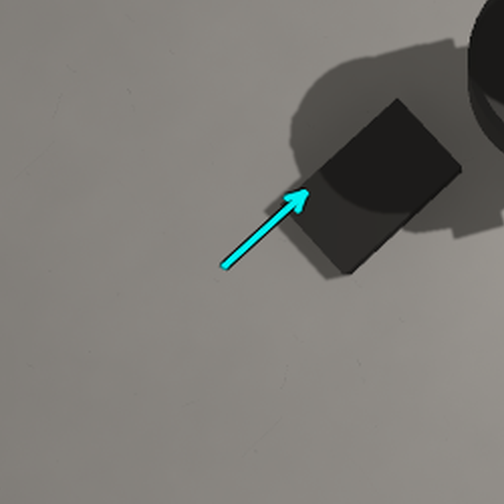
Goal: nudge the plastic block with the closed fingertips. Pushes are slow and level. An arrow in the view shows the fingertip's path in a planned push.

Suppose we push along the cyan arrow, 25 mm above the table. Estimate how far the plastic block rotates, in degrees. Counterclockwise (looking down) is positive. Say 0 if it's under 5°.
-13
